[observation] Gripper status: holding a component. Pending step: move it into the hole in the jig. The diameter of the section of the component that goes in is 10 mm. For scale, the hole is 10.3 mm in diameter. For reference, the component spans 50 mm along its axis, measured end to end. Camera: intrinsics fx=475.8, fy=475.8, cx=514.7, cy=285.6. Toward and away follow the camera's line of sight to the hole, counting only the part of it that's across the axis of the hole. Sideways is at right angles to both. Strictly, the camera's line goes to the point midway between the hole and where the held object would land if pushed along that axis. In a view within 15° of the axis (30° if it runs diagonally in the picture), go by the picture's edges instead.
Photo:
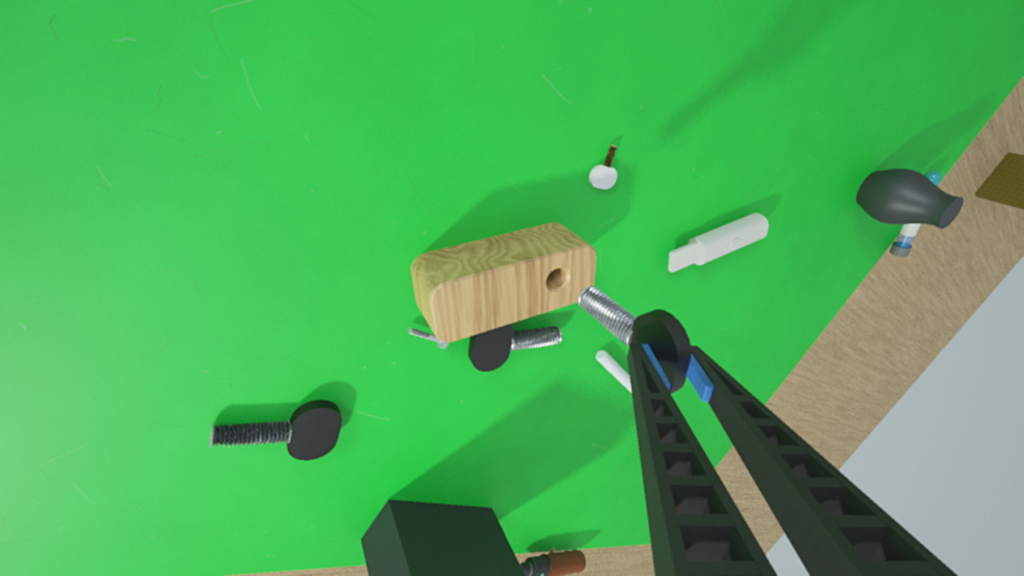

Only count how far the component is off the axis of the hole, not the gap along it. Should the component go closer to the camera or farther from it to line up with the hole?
Farther
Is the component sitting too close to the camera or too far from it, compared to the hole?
Too close
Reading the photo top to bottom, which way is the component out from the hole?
Toward the top
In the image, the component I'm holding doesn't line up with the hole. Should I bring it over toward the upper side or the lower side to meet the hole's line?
lower
